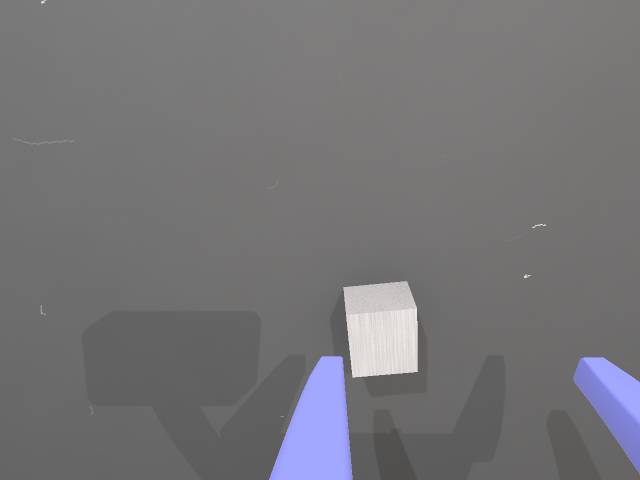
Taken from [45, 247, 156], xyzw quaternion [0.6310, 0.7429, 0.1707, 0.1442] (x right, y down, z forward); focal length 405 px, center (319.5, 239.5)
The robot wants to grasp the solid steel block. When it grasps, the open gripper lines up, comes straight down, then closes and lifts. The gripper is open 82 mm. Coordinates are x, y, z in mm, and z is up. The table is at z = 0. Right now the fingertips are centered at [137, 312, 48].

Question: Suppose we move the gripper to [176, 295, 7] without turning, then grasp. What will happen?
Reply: A finger catches its edge, and pushes it aside.
